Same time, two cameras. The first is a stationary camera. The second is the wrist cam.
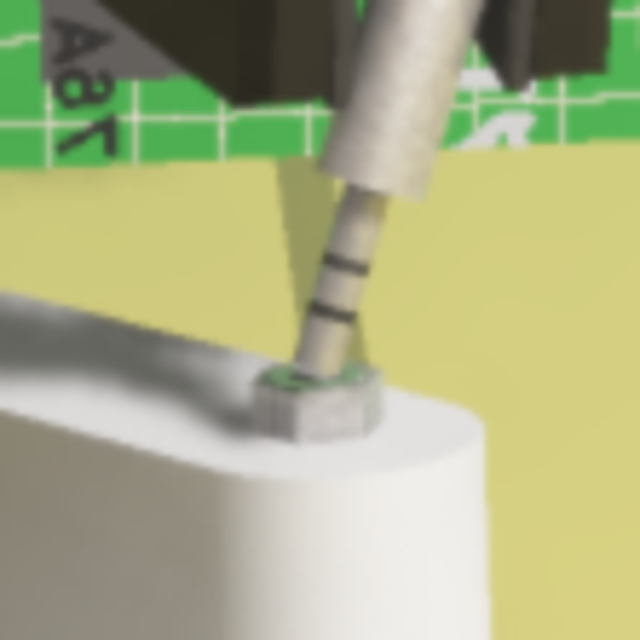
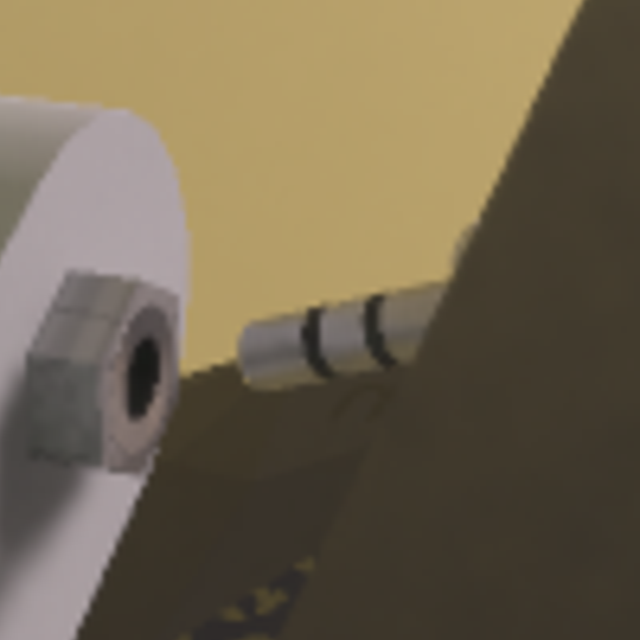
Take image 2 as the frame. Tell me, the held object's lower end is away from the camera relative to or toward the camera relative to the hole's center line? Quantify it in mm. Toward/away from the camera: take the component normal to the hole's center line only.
Away, 7.7 mm
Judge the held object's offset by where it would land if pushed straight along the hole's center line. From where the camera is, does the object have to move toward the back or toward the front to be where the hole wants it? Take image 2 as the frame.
front
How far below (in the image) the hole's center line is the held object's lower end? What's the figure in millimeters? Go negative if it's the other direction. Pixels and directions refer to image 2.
-1.7
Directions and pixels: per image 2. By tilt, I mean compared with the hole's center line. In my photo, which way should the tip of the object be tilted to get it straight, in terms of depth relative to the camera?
Toward the camera
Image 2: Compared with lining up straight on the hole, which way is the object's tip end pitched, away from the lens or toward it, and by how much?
Away from the lens, 12°
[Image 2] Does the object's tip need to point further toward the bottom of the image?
No
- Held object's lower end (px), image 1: (313, 374)
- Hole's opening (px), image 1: (316, 375)
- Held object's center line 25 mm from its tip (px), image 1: (413, 34)
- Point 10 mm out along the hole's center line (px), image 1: (311, 239)
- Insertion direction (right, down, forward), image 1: [0.03, 1.00, 0.04]
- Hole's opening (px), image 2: (141, 378)
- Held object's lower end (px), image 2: (250, 358)
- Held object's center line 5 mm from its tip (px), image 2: (335, 340)
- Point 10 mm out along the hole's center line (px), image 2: (335, 406)
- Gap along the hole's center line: 2.2 mm
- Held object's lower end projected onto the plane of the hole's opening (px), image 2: (209, 352)
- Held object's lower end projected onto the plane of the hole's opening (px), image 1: (314, 405)
